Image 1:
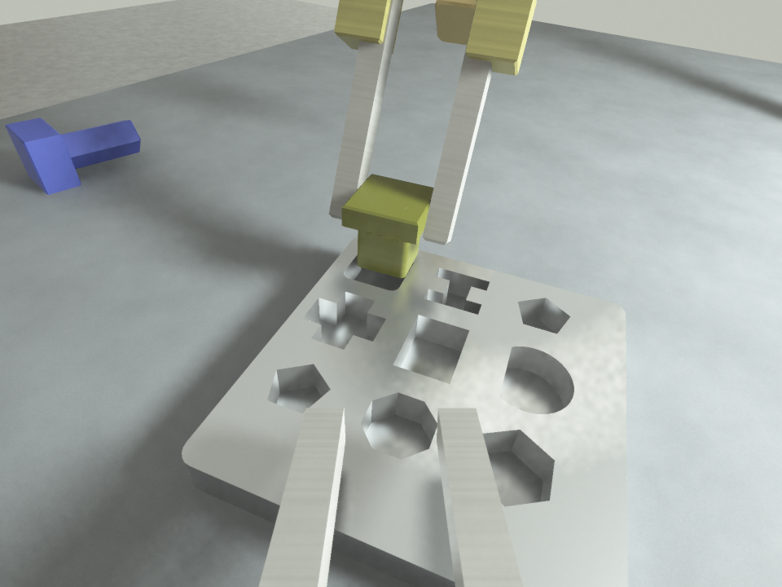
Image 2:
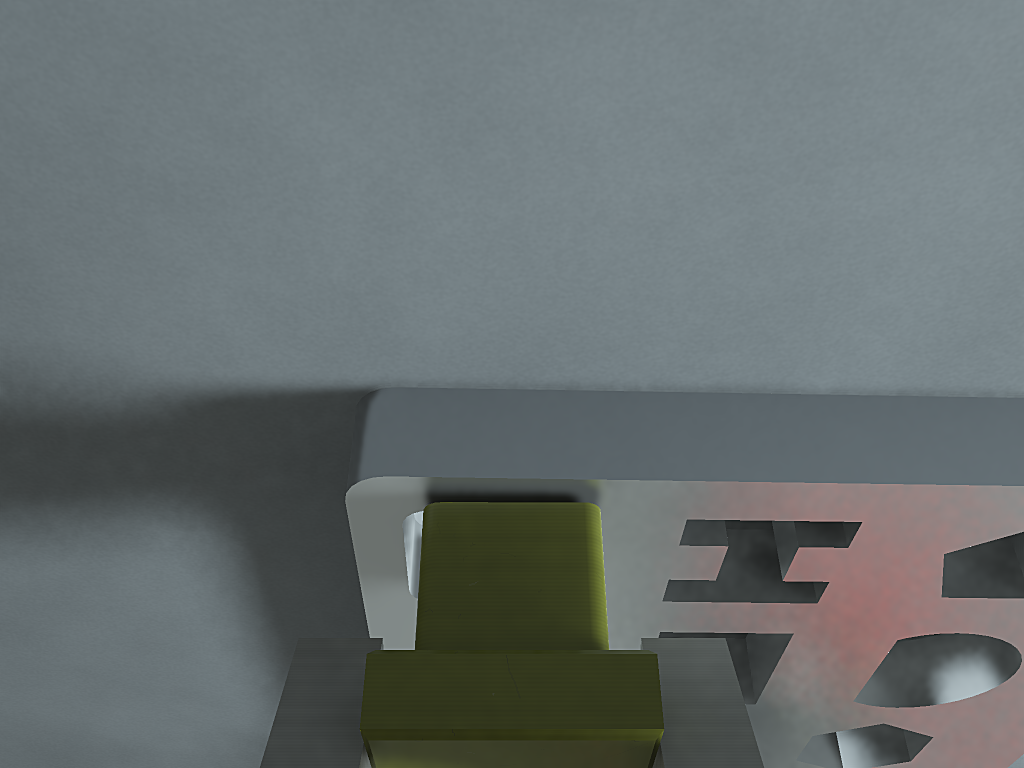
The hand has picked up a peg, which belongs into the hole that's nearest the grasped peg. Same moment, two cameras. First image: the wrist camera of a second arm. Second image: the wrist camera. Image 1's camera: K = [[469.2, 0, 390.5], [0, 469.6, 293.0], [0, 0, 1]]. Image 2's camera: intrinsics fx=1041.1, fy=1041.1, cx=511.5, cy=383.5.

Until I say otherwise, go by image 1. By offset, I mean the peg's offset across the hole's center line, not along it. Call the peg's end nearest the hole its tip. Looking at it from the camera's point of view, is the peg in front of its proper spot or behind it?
behind
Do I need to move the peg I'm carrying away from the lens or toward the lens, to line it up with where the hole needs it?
I need to move it toward the lens.
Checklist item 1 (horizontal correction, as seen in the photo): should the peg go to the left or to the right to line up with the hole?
Left
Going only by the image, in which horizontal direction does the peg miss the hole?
Rightward
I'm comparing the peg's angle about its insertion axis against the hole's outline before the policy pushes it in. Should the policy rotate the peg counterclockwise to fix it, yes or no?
No.
